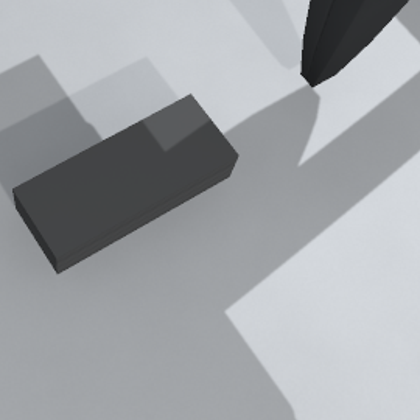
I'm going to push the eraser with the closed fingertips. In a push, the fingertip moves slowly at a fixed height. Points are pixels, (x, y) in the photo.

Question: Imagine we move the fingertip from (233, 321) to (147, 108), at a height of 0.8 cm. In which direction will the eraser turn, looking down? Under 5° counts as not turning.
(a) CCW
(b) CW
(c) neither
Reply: a
